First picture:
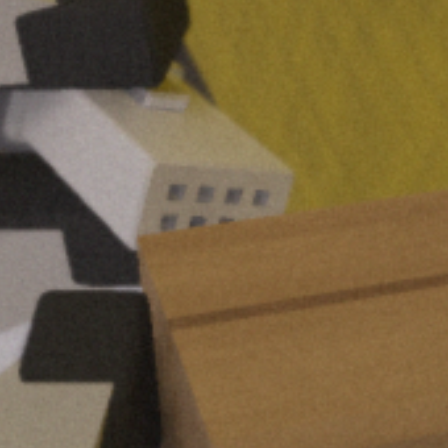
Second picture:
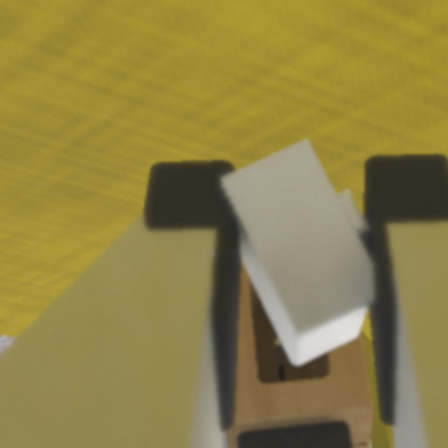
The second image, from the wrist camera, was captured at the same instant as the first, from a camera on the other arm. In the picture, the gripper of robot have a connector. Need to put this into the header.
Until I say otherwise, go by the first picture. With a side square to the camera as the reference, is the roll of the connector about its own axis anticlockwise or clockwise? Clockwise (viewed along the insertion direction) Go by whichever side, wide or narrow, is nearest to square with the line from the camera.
Clockwise
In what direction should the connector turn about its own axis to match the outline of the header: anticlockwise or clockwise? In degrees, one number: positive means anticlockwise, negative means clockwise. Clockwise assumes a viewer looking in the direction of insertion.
-20
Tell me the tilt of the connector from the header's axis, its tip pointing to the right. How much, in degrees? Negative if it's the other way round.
14
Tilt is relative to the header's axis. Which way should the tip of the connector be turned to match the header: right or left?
Left
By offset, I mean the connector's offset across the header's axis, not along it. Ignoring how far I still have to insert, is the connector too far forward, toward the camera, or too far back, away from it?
It's too far forward.
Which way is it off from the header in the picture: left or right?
Left
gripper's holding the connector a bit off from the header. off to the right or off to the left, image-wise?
to the left
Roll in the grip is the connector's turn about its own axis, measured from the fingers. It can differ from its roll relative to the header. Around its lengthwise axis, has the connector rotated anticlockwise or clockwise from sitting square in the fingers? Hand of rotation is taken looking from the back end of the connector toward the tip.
Anticlockwise
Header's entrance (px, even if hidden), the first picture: [299, 309]
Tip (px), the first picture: [215, 210]
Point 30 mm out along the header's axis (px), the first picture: [207, 123]
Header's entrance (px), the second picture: [288, 324]
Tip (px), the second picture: [299, 293]
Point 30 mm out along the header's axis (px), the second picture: [282, 184]
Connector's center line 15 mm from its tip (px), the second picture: [301, 259]
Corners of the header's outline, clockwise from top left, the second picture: [247, 274], [317, 267], [331, 377], [258, 385]
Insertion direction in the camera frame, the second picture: [0.01, 0.54, 0.84]
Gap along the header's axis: 13.5 mm
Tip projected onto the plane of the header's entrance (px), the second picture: [300, 347]
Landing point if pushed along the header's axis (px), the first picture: [258, 304]
